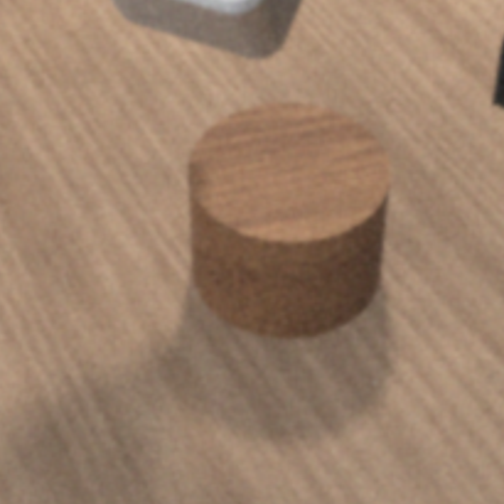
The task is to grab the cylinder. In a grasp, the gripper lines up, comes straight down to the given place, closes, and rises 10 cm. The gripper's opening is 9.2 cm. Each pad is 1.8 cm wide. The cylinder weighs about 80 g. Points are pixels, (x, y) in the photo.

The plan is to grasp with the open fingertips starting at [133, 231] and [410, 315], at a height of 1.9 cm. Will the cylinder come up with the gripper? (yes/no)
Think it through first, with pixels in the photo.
Way in: clear.
The fingers overlap it by 2.5 cm from their tips.
Width at the pads: 5.6 cm
Once gripped, the pads press on it about 25° from head-on.
Weight: about 80 g
Center of mass: [288, 218], 2.2 cm horizontally from the middle of where it's gripped
The pads can hold that.
Answer: yes
